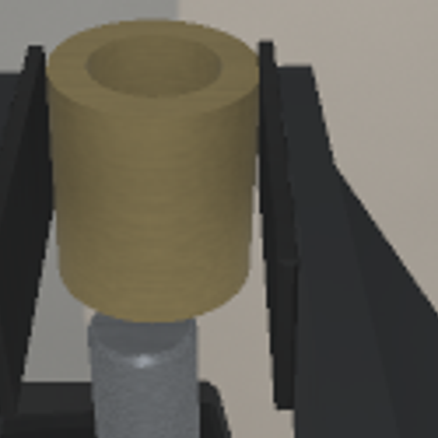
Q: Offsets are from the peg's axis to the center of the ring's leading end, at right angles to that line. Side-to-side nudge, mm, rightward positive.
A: -1 mm
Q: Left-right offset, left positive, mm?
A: -1 mm
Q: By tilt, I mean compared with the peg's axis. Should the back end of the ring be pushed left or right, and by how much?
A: Left, 2°
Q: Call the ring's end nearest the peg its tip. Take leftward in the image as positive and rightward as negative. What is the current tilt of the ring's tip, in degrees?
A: 2°
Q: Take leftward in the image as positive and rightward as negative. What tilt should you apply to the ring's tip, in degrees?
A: -2°
